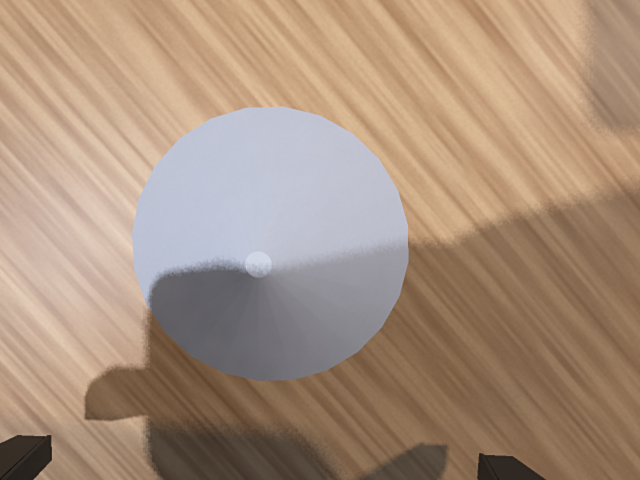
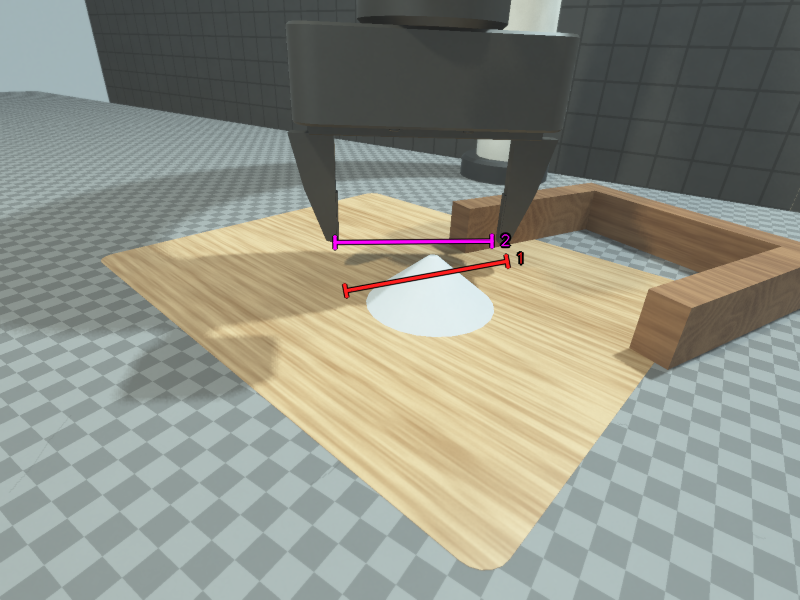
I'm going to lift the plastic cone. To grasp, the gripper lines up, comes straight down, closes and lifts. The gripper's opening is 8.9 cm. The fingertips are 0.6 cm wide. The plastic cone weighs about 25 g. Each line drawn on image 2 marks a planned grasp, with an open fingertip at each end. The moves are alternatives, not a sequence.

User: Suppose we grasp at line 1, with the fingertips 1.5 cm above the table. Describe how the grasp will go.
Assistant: It slips out of the fingers as they lift.

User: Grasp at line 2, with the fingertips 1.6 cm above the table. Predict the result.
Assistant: The fingers miss it, and close on air.
